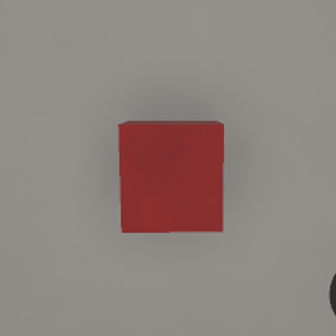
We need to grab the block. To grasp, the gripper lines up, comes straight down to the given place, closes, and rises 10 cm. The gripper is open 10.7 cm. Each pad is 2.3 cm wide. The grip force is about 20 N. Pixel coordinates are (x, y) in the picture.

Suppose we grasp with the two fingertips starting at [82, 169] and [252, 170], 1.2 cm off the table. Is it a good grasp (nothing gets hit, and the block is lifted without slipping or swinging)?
Yes.
